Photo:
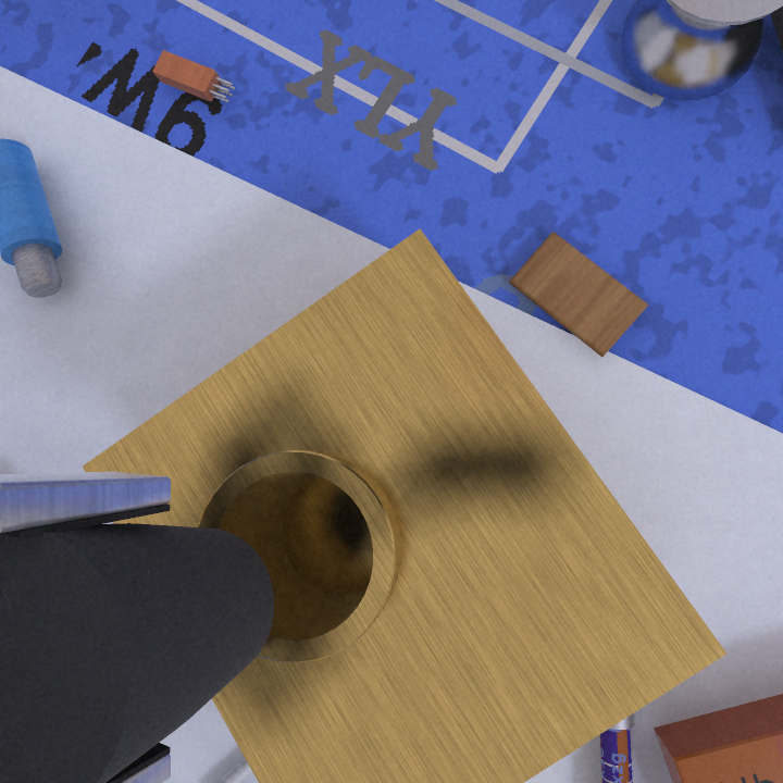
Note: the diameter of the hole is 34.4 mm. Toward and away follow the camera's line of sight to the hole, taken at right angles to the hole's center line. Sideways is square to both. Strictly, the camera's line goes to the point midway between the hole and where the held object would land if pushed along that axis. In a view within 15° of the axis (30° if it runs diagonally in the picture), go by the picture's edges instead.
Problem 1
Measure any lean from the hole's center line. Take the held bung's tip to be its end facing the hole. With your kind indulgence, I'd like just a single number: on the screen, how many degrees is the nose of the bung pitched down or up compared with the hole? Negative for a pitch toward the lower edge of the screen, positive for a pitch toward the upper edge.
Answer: -4°

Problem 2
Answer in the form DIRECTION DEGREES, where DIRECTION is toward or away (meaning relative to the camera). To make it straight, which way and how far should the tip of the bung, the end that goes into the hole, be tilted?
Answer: away 5

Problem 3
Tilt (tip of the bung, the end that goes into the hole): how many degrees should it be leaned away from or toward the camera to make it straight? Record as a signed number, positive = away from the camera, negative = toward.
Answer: 5°

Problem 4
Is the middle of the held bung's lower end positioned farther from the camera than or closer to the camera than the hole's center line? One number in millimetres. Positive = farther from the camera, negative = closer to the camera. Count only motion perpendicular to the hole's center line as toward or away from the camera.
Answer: 16.6

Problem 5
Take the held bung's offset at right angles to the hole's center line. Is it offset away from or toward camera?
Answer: Away

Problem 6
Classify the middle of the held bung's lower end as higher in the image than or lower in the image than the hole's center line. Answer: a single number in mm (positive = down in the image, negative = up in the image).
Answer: 1.1

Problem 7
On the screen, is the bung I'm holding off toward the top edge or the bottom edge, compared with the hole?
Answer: bottom

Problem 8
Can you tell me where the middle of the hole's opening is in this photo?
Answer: (291, 554)

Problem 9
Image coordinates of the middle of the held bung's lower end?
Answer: (206, 602)

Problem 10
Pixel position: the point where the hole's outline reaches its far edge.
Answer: (220, 590)

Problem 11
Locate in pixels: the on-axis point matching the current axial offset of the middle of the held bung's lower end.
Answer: (278, 561)

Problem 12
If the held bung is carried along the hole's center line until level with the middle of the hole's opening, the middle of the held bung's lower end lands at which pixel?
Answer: (224, 594)

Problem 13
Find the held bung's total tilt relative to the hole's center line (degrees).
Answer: 7
